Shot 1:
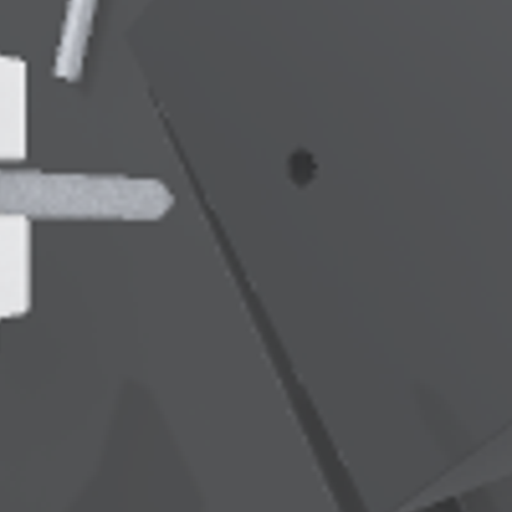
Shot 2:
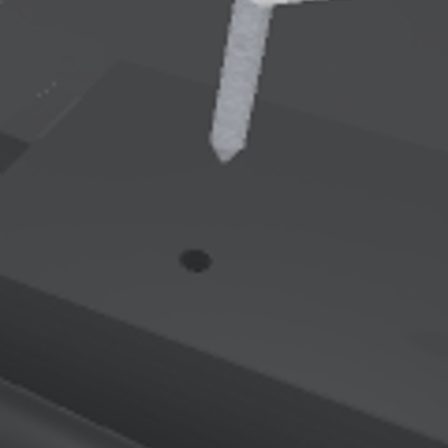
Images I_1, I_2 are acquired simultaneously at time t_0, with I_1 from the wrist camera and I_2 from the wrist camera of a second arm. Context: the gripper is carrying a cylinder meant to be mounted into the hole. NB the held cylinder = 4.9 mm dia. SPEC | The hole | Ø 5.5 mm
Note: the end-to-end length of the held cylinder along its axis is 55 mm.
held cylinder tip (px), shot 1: x=170, y=200
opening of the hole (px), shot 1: x=300, y=167
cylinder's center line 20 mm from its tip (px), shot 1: x=36, y=194
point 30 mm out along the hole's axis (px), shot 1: x=126, y=163
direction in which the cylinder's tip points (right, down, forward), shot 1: [0.47, 0.03, 0.88]
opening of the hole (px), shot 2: x=195, y=259
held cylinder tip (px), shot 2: x=224, y=159
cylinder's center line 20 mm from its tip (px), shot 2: x=248, y=30
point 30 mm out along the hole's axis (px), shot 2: x=215, y=103
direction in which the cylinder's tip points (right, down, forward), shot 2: [-0.09, 0.77, 0.63]
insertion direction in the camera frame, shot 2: [-0.03, 0.72, 0.69]
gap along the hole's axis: 23.2 mm
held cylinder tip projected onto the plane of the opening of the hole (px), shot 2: x=208, y=276
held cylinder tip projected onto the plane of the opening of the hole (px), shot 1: x=299, y=199

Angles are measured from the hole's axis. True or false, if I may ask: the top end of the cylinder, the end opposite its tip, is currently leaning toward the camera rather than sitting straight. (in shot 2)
False

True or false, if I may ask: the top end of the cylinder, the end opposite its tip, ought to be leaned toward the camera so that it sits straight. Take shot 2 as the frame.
True

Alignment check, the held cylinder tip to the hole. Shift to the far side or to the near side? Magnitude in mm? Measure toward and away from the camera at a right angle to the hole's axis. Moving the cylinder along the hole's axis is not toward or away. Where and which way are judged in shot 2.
far side, 3.8 mm

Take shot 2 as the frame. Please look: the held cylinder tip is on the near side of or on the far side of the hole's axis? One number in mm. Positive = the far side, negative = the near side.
-3.8

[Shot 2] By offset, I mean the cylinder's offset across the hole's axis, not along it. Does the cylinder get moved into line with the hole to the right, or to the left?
left
